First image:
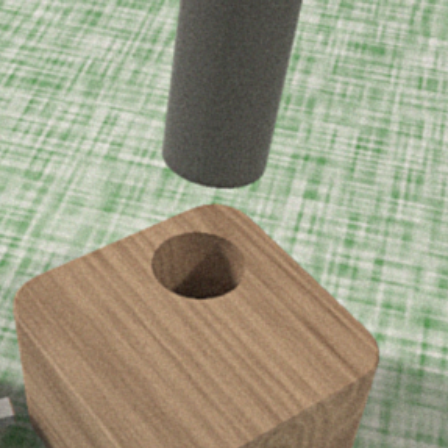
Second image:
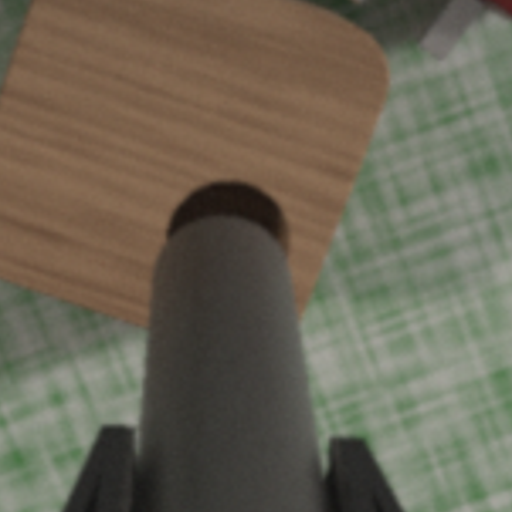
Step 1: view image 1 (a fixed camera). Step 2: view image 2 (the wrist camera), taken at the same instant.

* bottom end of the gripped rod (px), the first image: (214,157)
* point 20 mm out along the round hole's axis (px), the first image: (203,205)
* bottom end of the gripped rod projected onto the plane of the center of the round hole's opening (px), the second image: (214,236)
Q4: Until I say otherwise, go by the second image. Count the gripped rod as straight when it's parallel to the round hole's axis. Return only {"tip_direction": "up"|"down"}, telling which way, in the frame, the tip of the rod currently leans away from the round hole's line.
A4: {"tip_direction": "up"}
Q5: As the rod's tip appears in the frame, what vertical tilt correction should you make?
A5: Tip tilted down
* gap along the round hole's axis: 36.5 mm
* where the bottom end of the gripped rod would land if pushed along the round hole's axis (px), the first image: (205,271)
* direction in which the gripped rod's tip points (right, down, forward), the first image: [-0.15, 0.68, 0.72]
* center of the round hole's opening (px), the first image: (198,264)
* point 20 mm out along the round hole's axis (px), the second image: (232,264)
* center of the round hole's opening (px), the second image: (227,240)
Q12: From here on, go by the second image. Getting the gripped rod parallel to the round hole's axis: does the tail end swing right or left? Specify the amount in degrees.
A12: right, 1 degree
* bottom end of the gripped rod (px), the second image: (221,282)
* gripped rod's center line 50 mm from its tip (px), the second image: (226,408)
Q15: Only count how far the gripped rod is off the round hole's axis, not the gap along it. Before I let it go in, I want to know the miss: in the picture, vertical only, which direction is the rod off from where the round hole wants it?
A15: Up
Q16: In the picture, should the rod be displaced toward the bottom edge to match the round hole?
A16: Yes
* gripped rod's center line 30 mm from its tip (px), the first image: (235,32)
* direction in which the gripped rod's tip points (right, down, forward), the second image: [0.04, -0.28, 0.96]
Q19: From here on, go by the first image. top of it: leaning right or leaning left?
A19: right
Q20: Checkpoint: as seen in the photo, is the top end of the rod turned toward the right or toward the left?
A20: right
